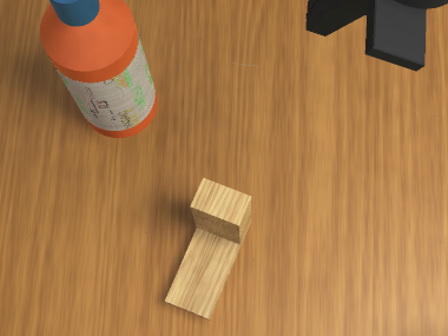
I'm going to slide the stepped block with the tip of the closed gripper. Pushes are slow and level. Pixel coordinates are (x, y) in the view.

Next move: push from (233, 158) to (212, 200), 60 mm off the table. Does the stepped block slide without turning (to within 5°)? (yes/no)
no
